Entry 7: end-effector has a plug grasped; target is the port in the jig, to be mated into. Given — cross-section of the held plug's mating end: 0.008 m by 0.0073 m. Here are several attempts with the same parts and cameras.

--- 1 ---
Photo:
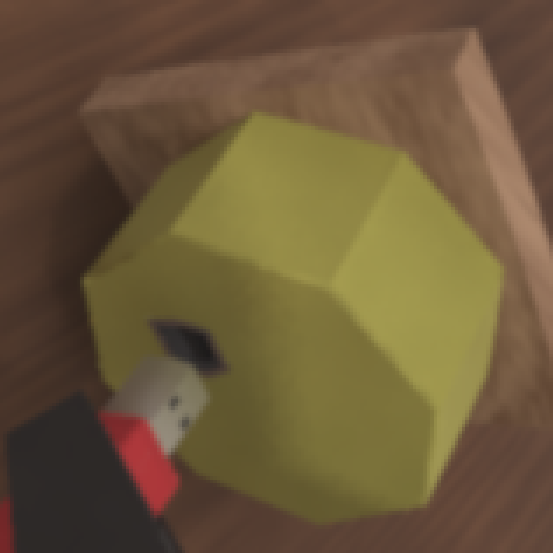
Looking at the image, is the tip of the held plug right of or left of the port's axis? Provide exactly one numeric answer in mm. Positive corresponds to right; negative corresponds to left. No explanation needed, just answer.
1.1
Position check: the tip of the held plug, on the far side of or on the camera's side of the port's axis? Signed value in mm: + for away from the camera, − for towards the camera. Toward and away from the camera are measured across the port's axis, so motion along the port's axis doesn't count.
-1.0
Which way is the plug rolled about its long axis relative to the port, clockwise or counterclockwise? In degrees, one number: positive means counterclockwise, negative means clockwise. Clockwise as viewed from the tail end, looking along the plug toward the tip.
0
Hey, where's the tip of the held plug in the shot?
(180, 379)
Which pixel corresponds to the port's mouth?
(191, 348)
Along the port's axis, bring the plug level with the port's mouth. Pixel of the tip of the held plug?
(200, 349)

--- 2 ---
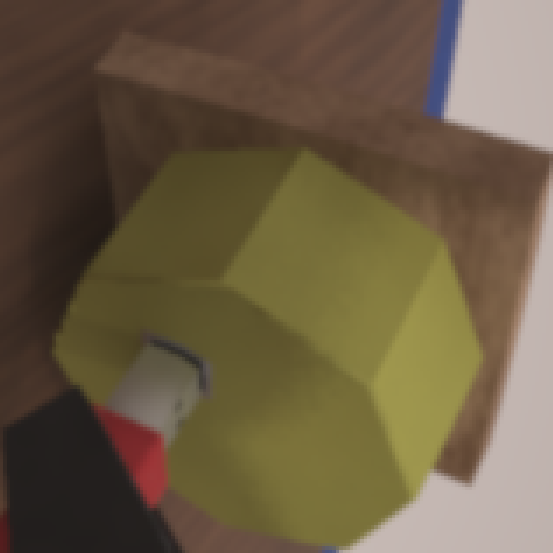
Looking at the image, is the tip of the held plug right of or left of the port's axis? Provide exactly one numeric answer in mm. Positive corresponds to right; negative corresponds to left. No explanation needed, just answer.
0.0
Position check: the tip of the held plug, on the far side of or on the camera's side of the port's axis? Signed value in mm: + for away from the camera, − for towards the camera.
0.0
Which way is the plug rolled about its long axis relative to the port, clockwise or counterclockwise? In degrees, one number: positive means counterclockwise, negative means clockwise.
0
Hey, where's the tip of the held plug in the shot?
(175, 371)
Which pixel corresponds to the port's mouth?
(177, 367)
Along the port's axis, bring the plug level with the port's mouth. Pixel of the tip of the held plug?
(177, 367)

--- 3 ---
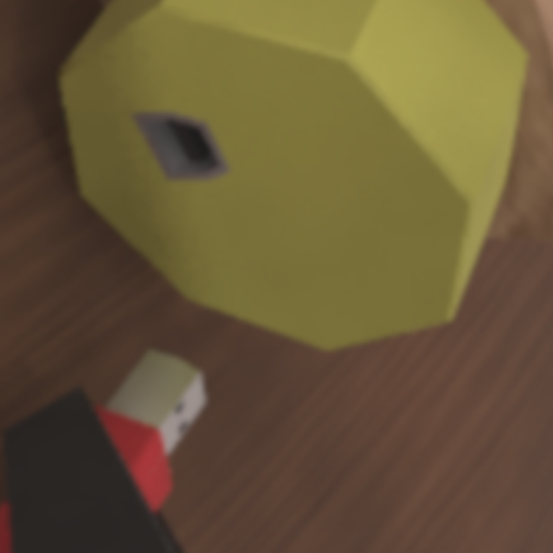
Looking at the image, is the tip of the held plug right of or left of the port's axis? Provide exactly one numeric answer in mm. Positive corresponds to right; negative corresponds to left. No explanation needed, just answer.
14.0
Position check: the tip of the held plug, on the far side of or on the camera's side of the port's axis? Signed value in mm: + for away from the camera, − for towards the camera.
25.4
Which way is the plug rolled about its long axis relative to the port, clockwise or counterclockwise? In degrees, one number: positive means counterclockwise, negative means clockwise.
-13
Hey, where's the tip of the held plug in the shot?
(179, 377)
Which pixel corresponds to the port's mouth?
(183, 146)
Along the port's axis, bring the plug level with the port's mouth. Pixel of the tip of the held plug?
(220, 306)

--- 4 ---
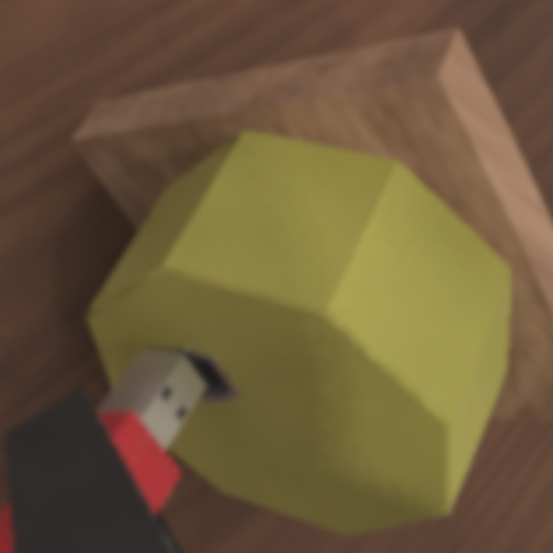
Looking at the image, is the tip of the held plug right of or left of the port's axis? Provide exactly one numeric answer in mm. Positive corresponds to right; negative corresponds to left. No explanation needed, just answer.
-2.9
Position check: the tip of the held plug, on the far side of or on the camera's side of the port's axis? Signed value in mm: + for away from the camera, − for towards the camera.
-2.2
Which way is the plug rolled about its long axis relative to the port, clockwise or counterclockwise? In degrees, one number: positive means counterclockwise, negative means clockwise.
5
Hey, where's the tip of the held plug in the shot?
(175, 370)
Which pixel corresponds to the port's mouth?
(199, 375)
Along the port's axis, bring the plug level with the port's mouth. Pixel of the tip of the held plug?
(183, 356)

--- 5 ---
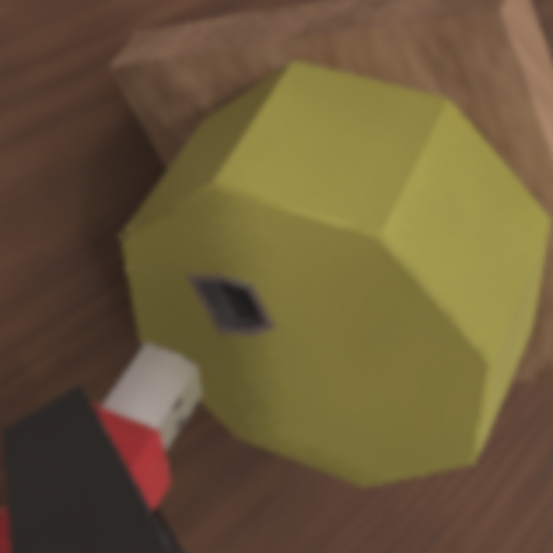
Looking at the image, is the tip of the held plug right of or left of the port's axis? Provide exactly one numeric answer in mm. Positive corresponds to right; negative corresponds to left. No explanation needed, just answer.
-1.6
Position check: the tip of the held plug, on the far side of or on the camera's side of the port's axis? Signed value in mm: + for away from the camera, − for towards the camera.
5.6
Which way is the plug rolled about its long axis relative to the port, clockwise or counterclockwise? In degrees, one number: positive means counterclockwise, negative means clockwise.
-21
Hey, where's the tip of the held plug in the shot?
(175, 370)
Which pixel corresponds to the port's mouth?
(232, 305)
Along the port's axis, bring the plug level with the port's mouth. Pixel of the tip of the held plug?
(209, 318)

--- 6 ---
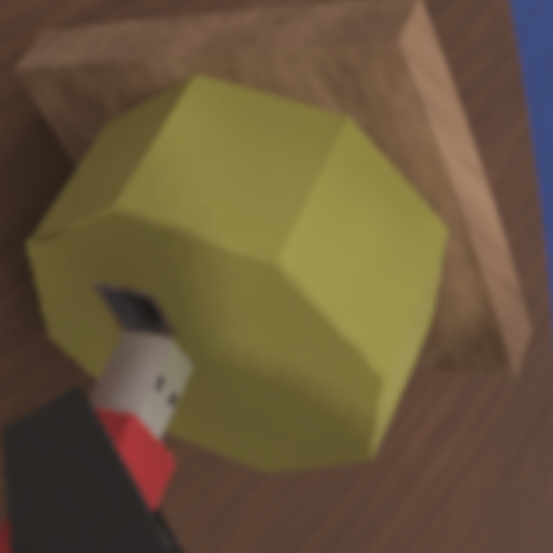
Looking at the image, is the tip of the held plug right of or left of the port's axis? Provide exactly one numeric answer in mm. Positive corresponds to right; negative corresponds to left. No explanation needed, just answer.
5.2
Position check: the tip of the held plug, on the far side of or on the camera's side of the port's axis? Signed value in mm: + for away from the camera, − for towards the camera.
-4.9
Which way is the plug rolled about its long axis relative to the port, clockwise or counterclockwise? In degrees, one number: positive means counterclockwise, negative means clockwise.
1
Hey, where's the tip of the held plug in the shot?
(160, 350)
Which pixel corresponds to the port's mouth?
(136, 311)
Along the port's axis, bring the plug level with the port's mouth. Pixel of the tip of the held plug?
(180, 316)

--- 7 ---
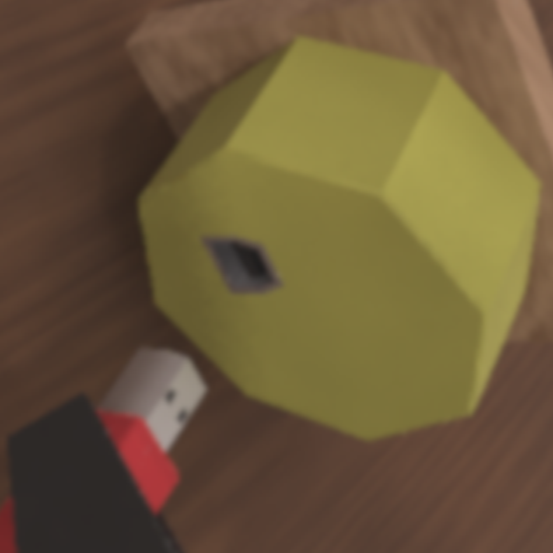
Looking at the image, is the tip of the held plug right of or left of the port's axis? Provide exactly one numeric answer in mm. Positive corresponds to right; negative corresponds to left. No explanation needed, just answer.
0.0
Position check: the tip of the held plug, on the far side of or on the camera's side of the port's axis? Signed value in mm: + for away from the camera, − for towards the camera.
0.0
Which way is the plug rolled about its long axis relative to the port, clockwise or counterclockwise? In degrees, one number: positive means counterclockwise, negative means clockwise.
0
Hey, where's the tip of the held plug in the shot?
(175, 370)
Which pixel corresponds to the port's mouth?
(244, 265)
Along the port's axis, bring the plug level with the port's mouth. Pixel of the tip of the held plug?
(244, 265)

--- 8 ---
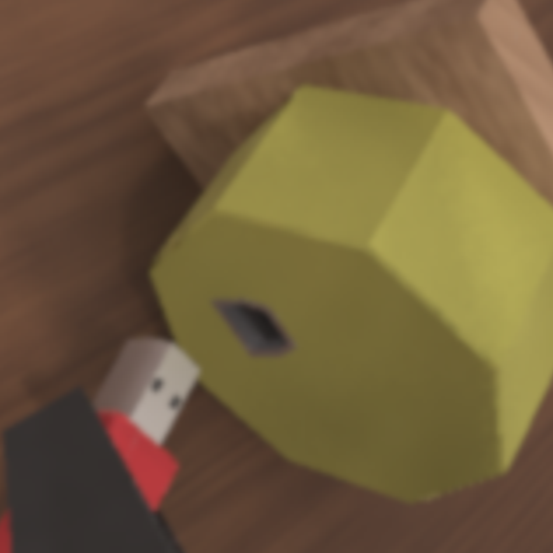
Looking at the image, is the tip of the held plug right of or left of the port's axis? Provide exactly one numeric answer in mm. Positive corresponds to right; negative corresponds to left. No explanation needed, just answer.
-7.2
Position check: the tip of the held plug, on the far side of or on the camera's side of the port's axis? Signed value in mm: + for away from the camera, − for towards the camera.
-1.8
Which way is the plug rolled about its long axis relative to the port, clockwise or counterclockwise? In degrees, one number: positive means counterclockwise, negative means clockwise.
1
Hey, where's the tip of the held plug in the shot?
(168, 355)
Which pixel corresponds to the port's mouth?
(256, 327)
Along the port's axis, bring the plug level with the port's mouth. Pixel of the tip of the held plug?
(215, 289)
